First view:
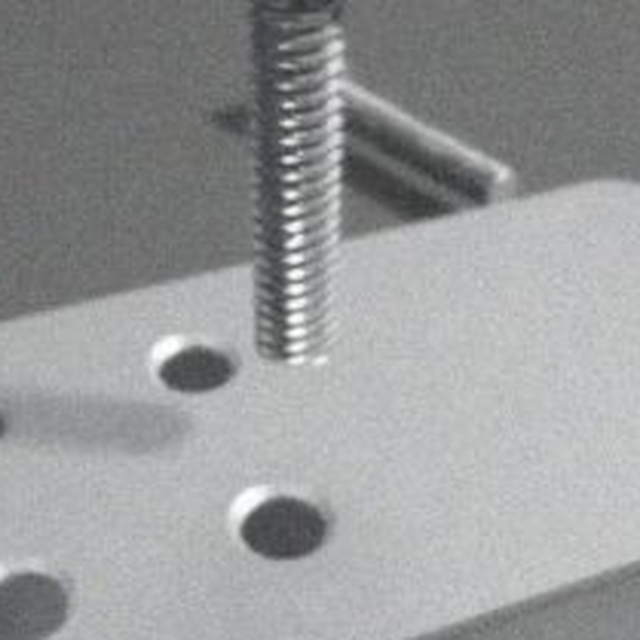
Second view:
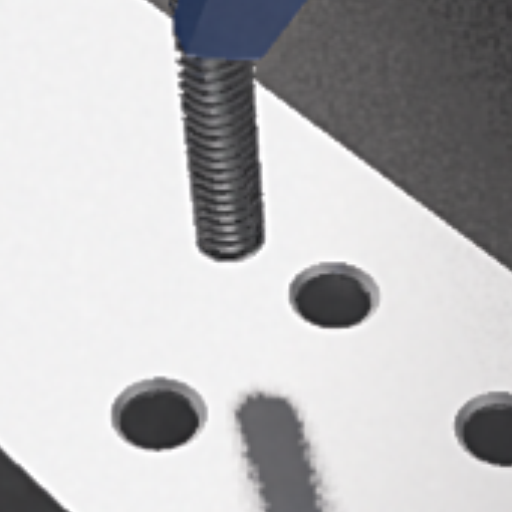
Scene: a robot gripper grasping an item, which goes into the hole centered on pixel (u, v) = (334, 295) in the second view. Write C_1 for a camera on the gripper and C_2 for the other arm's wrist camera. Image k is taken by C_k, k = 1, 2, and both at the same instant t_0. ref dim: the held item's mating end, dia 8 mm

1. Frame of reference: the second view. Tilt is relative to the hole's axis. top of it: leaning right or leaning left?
left
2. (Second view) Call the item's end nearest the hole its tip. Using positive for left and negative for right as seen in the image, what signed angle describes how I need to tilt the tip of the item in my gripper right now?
4°
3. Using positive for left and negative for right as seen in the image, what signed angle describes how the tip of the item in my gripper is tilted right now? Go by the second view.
-4°
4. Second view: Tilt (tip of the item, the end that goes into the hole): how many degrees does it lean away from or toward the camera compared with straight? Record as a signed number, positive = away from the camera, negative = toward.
2°
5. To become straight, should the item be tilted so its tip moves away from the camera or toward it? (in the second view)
It should be tilted so its tip moves toward the camera.
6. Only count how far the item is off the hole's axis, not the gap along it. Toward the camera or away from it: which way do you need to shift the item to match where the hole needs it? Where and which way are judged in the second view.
Away
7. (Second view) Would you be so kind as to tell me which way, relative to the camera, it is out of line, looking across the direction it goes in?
Toward the camera
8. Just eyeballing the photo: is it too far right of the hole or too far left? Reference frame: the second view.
It's too far left.
